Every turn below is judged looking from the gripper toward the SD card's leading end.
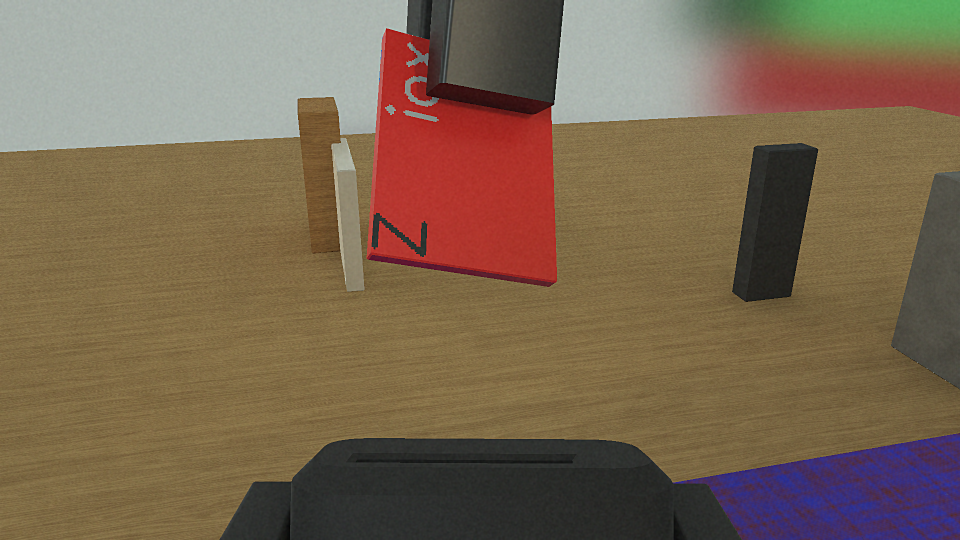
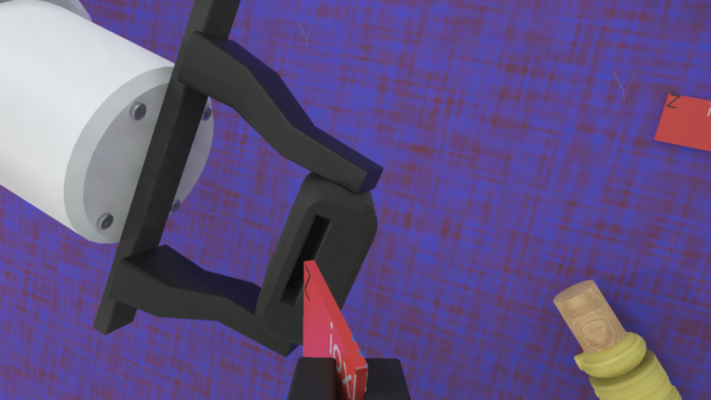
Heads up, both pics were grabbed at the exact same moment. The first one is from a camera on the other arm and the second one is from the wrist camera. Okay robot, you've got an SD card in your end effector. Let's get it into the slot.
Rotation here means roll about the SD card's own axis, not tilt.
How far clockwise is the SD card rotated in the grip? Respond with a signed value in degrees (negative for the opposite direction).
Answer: 1
